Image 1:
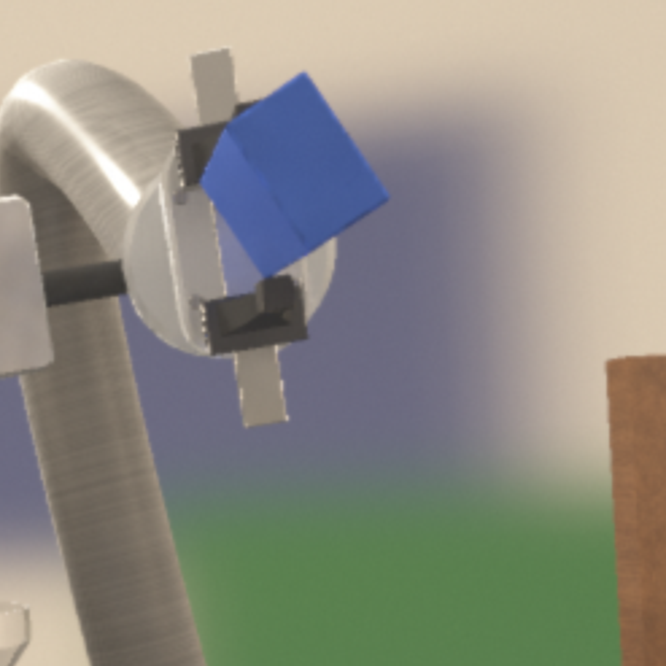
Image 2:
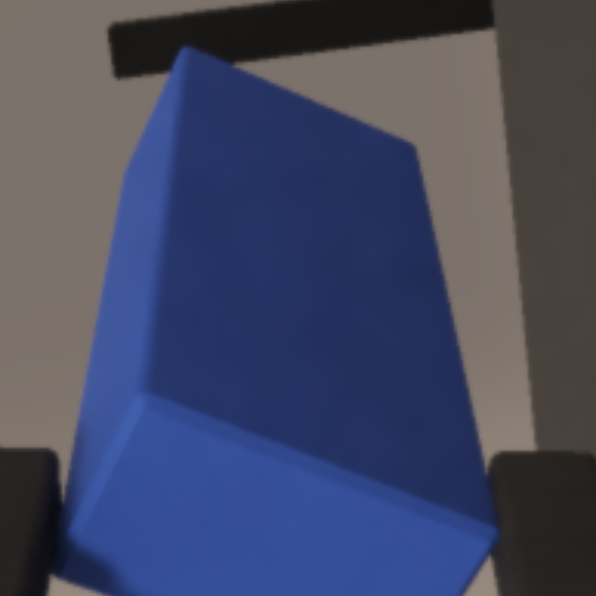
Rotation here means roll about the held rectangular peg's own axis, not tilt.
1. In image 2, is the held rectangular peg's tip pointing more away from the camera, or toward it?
away
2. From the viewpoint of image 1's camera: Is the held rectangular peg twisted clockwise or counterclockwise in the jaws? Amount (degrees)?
counterclockwise, 25 degrees
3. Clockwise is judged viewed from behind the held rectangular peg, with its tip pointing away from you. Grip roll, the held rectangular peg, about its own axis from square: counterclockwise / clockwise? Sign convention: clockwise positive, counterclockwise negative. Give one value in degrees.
25
